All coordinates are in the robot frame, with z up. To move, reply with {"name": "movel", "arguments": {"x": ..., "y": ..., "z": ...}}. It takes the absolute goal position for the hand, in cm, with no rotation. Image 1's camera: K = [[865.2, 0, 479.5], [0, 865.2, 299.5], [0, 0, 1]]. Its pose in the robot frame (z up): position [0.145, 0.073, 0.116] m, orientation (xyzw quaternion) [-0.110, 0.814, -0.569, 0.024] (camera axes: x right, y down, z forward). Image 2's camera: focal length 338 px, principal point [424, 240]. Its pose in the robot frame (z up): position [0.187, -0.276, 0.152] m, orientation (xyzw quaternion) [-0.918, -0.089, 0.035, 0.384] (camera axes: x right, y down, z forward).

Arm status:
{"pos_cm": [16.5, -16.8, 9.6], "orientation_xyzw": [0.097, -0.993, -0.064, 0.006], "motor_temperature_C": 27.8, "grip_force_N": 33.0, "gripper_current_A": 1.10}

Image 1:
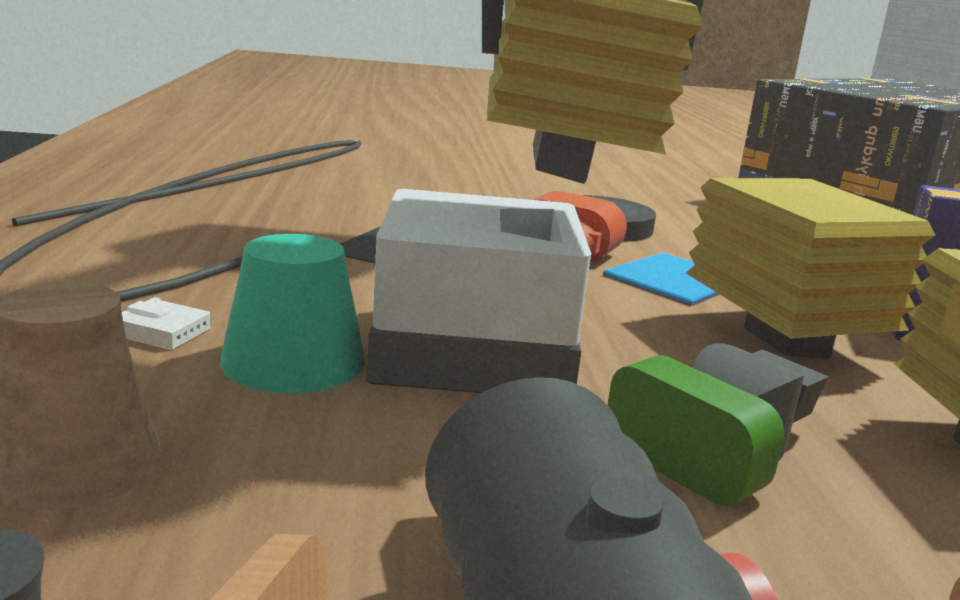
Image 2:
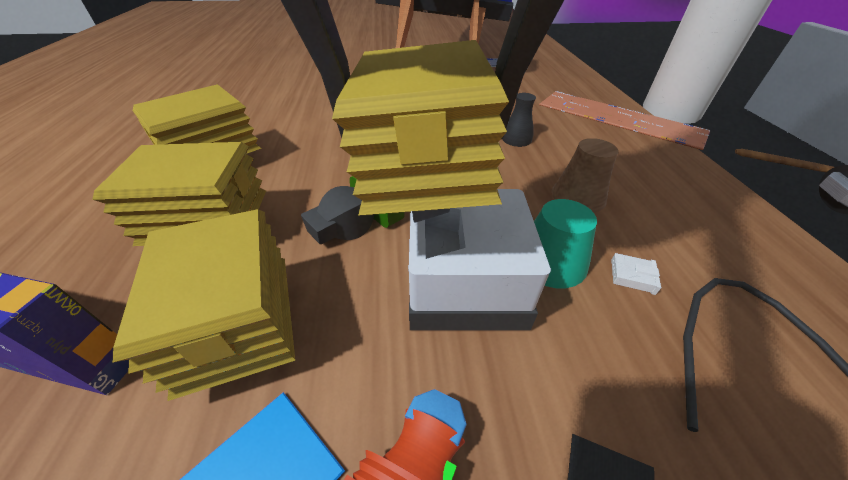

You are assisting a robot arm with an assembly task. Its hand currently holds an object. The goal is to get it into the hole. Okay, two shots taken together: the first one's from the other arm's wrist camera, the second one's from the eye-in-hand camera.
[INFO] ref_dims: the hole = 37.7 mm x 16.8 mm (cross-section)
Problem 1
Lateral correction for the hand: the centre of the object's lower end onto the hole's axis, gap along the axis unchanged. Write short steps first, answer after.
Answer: Now at [16.5, -16.8, 9.6]
Move by [0.6, 0.2, 0.0]
x: 16.5 + 0.6 = 17.1
y: -16.8 + 0.2 = -16.6
z: 9.6 + 0.0 = 9.6
Answer: {"name": "movel", "arguments": {"x": 17.1, "y": -16.6, "z": 9.6}}
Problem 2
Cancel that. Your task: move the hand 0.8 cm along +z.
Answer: {"name": "movel", "arguments": {"x": 16.5, "y": -16.8, "z": 10.4}}
